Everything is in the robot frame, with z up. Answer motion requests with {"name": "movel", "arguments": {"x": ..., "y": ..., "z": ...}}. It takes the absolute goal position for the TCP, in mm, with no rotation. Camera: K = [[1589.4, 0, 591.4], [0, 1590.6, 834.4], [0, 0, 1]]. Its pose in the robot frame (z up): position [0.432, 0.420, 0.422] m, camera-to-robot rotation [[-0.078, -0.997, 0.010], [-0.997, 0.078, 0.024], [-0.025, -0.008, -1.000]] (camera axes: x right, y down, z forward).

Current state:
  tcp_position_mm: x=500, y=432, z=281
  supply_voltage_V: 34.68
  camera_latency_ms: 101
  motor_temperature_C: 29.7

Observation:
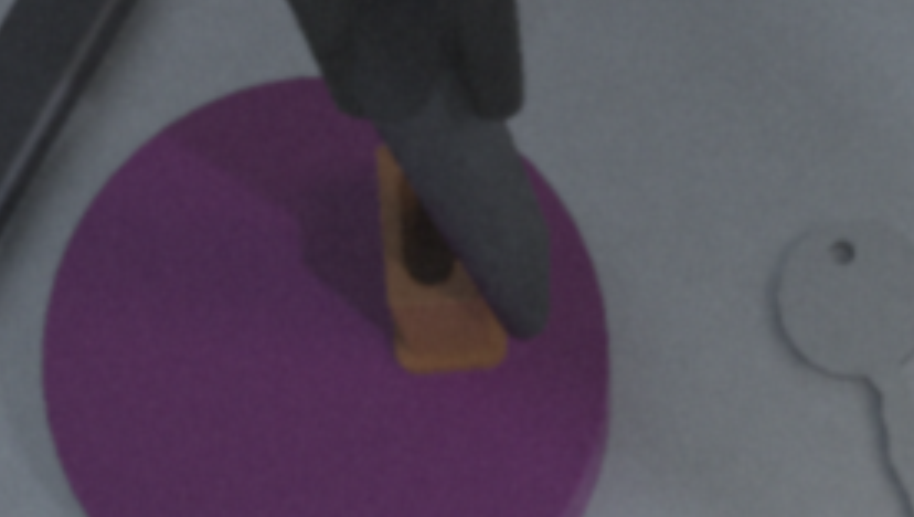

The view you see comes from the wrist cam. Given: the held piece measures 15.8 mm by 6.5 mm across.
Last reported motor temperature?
29.7 C

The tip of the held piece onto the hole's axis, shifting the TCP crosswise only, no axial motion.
{"name": "movel", "arguments": {"x": 509, "y": 444, "z": 281}}
